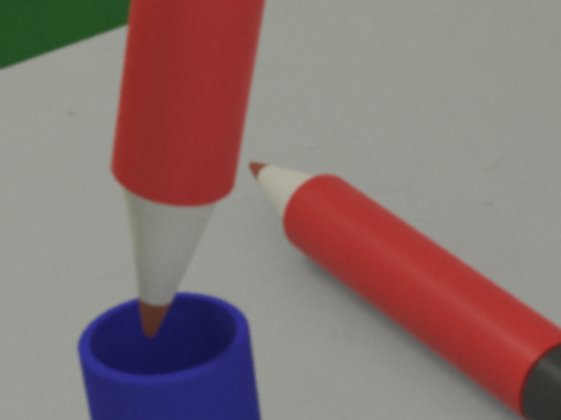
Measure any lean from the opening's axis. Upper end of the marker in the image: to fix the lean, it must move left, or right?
left
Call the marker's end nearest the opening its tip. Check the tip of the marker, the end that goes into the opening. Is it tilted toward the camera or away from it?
Away from it
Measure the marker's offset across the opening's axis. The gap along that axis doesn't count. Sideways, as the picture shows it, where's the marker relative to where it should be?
Too far left
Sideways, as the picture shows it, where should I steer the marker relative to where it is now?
Further right
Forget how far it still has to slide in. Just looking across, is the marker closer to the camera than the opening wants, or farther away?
closer
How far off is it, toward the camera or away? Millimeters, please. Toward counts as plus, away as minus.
+2 mm
